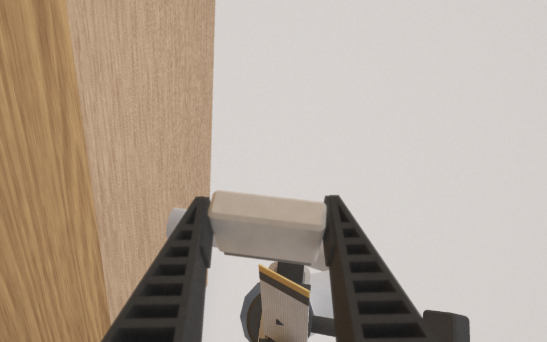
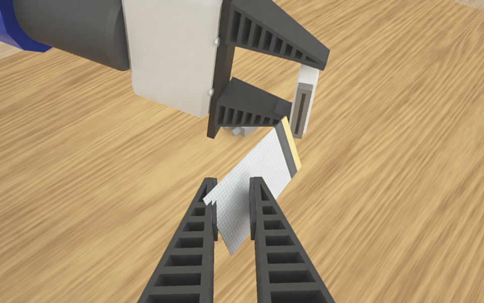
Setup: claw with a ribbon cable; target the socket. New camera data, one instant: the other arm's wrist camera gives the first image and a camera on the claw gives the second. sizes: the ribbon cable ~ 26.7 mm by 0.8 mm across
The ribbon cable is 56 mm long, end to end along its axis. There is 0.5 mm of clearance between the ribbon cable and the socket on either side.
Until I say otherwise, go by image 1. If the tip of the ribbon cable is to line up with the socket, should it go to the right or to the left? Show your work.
Tip at (283, 277), socket at (268, 251)
Gap along the axis ≈ 26.8 mm
Pushed straight in, it lands at (284, 252)
Its miss has a component of 16.3 px to the right
Scale that way ≈ 2.63 px/mm
Offset = 16.3 / 2.63 = 6.2 mm
Answer: Left
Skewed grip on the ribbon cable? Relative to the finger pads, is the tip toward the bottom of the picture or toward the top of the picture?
Up
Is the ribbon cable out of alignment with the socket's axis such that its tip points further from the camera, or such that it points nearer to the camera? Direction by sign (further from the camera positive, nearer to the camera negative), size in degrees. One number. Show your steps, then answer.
Tip at (283, 277)
30 mm back along its center line: (283, 317)
If it were straight, that would be at (281, 297)
The difference has a component of 20.5 px nearer to the camera
At about 2.07 px/mm, that's 20.5 / 2.07 = 9.9 mm
Its back end leans asin(9.9 / 30) = 19° that way, so its tip points further from the camera
Answer: 19
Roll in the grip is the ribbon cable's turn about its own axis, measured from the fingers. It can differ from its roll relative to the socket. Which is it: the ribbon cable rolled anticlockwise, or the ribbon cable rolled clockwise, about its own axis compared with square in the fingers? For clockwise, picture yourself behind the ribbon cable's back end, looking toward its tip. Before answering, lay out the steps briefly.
Across its tip, its midline runs from (259, 264) to (308, 291)
Square in the fingers, that would run from (254, 273) to (312, 281)
So it's rolled about 24° anticlockwise
Answer: Anticlockwise
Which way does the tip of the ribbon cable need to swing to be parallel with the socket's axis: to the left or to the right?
Right
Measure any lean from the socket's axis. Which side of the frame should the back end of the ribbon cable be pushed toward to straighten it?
Left
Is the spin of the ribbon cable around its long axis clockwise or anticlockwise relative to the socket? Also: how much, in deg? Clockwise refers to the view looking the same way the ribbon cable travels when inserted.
27 deg anticlockwise
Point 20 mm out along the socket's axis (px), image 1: (269, 270)
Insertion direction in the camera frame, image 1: [0.00, -0.58, -0.81]
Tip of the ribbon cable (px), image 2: (293, 142)
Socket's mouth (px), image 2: (299, 115)
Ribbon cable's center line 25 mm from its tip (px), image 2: (265, 175)
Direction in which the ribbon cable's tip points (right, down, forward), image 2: [0.56, -0.55, 0.62]
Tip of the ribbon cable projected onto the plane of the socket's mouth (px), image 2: (301, 106)
